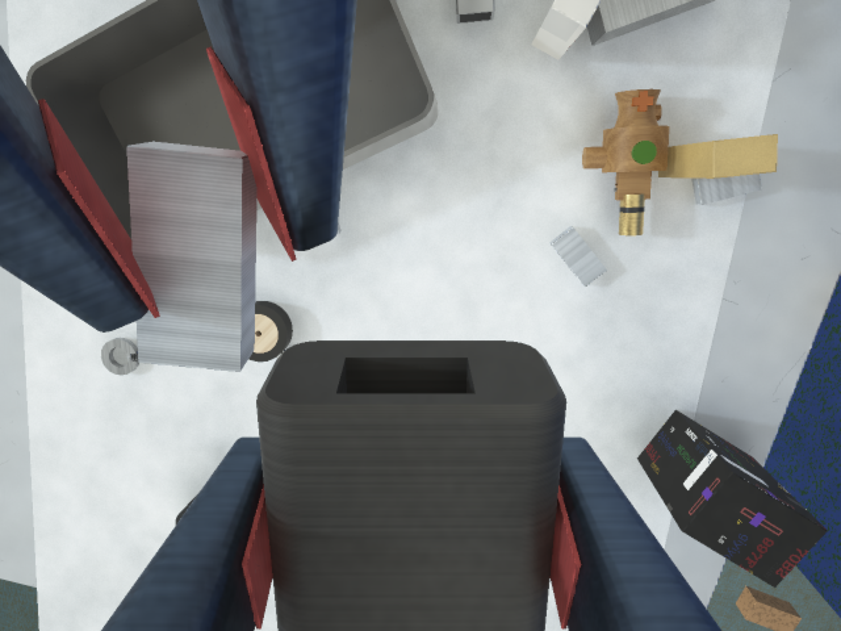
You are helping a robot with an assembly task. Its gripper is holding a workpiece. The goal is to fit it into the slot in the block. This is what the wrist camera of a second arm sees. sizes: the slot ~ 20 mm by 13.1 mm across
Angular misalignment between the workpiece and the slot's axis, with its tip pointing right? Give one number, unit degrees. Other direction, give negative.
-6

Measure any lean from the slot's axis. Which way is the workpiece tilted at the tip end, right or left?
Left

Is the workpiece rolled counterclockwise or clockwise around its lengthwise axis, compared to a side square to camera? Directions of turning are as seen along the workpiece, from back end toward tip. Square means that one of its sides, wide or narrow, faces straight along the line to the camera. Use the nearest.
Clockwise

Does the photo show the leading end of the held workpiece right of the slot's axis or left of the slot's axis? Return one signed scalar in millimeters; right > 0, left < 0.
-31.7

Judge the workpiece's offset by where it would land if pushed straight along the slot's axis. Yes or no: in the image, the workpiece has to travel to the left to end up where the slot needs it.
No

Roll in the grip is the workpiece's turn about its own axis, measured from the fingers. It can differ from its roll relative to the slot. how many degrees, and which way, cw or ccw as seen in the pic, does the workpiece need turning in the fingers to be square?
24° ccw

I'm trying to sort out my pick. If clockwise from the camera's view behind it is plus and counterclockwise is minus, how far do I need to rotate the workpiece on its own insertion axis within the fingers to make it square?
-24°

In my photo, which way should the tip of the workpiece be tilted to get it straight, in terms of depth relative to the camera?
Toward the camera

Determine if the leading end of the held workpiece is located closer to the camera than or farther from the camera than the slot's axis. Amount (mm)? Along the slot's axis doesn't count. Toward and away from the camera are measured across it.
11.1 mm farther

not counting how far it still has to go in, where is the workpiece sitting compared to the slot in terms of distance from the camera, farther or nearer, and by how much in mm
farther, 11.1 mm

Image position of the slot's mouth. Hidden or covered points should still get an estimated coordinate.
(406, 374)

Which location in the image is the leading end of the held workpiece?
(199, 356)

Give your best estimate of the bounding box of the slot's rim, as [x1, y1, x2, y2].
[336, 357, 475, 393]

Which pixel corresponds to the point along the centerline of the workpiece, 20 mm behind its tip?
(196, 234)

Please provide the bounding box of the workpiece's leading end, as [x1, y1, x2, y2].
[138, 341, 254, 372]

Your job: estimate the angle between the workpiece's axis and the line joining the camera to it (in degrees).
66

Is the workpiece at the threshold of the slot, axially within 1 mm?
Yes

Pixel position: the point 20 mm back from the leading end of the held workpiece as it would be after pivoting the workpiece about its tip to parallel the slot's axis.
(183, 233)

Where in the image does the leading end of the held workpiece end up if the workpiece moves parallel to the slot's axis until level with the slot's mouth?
(199, 362)
